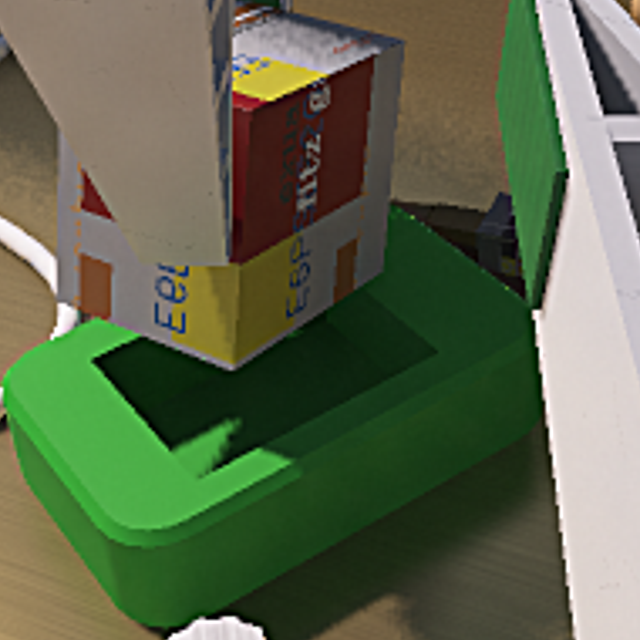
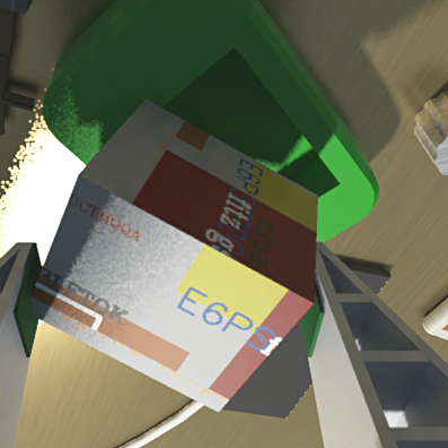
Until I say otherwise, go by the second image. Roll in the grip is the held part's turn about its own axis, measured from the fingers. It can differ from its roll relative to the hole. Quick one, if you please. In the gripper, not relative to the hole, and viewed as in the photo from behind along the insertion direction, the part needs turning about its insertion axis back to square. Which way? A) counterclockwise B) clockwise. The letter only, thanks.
A

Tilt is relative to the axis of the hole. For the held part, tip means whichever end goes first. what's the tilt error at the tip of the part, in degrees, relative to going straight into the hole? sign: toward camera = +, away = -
-10.4°

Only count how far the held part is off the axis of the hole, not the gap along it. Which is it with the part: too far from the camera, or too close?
Too far from the camera, 6.1 mm.

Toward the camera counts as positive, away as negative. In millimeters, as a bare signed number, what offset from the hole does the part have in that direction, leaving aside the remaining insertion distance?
-6.1

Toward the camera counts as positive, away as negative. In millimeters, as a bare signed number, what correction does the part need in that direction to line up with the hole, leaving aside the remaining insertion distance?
6.1

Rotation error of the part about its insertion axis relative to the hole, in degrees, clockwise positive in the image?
-24.6

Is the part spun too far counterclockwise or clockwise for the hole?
Counterclockwise

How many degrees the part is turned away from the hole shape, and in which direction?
24.6° counterclockwise

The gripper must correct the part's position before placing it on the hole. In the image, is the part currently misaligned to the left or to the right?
To the left

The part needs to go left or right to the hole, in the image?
Right

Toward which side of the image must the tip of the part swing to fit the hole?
Left

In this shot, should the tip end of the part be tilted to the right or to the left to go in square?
It should be tilted to the left.
